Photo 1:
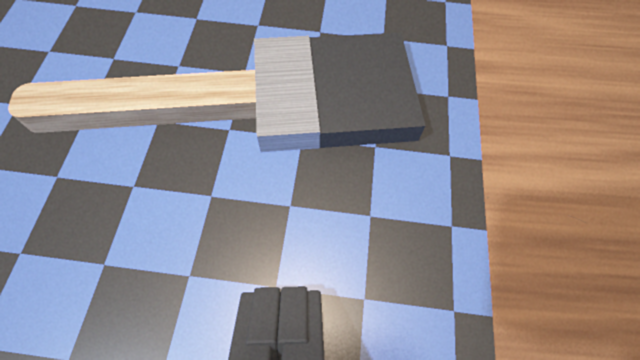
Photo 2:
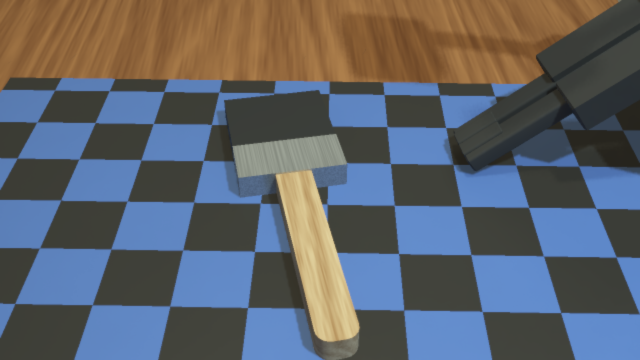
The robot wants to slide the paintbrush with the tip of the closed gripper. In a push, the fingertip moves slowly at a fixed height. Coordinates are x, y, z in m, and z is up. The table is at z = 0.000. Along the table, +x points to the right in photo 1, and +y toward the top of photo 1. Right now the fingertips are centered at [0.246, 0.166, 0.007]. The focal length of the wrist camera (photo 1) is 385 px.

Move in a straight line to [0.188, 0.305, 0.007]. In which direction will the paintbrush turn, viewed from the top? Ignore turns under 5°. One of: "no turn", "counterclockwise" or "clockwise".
clockwise

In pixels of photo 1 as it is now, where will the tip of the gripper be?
[178, 15]

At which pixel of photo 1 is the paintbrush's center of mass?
[265, 93]

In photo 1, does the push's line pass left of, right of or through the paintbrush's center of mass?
Left of it
